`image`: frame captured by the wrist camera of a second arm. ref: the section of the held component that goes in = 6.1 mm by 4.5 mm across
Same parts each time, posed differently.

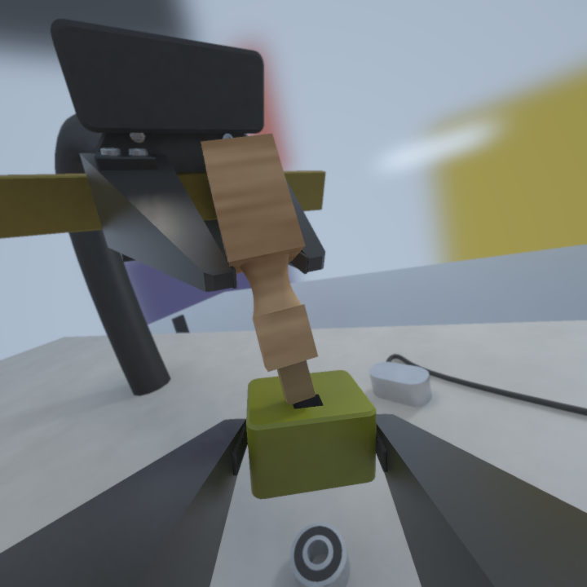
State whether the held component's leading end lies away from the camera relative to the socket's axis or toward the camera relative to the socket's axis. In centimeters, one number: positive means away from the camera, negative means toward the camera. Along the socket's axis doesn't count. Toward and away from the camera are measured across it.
-0.1
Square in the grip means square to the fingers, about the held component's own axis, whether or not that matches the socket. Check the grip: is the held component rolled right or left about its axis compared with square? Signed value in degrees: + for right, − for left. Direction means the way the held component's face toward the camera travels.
-13
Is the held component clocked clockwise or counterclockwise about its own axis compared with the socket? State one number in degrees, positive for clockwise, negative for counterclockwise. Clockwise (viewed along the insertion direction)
-6
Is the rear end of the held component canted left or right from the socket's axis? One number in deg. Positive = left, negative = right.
13
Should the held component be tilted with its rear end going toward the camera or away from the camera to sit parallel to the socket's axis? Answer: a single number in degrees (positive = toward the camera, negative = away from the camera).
13
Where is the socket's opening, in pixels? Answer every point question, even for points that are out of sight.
[306, 401]
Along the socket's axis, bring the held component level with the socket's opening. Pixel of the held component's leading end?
[300, 403]

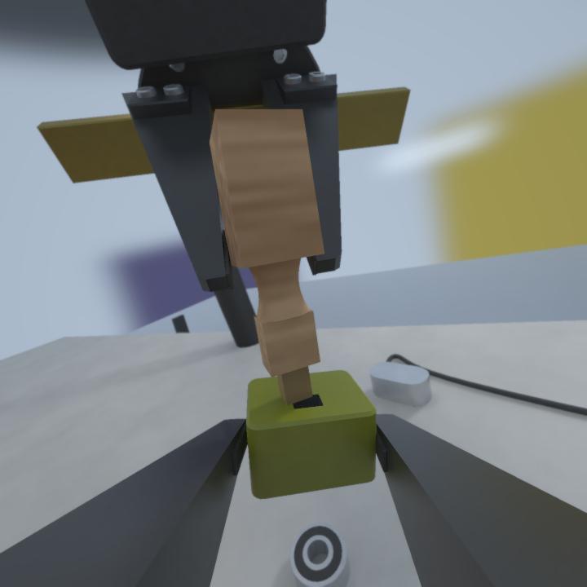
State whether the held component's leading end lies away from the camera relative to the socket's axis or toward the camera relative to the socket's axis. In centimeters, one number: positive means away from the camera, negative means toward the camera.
0.1
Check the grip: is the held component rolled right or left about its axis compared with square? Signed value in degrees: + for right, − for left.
12
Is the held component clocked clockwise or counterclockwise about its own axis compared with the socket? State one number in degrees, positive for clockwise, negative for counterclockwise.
-12
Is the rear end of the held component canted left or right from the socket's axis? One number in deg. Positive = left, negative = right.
6
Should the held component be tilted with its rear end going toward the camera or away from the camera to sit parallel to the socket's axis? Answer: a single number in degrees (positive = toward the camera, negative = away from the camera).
-2
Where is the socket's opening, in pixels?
[306, 401]
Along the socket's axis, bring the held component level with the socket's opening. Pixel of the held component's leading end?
[296, 398]

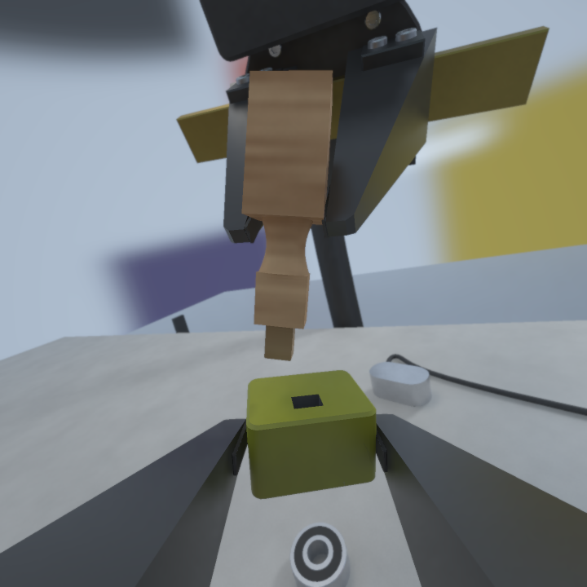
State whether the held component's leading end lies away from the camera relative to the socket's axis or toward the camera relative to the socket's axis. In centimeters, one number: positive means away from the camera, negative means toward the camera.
0.5
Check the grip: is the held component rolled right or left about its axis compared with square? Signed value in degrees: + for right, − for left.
10
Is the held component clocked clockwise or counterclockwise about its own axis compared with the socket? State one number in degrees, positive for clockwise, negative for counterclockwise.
15
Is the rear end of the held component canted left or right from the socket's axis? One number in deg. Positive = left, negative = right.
-6
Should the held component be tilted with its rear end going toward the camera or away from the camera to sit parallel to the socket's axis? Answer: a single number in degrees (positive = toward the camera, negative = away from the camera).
0
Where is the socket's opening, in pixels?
[306, 401]
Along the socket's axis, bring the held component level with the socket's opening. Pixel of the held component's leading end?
[281, 390]

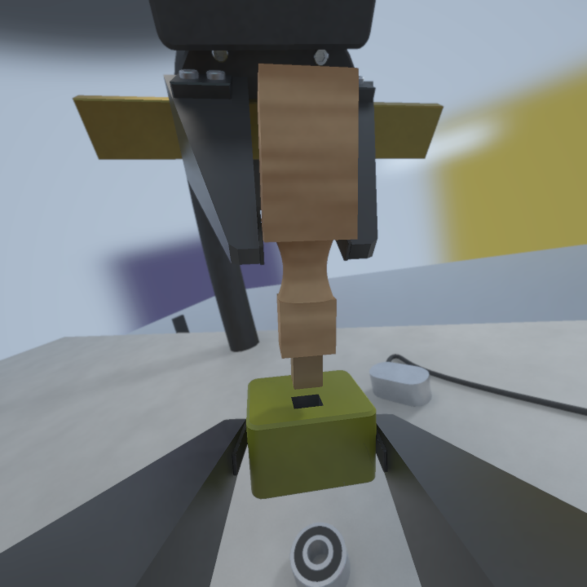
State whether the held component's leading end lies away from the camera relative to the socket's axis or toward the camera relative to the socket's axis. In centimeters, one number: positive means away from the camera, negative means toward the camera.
0.0
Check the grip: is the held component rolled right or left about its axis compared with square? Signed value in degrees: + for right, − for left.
0
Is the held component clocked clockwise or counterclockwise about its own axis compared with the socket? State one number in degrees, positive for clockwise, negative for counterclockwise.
1
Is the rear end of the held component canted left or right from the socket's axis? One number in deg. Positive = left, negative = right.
-1
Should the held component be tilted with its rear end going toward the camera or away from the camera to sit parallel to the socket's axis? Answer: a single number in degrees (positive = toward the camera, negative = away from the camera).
-5
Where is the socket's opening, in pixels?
[306, 401]
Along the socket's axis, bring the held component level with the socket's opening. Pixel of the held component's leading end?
[307, 401]
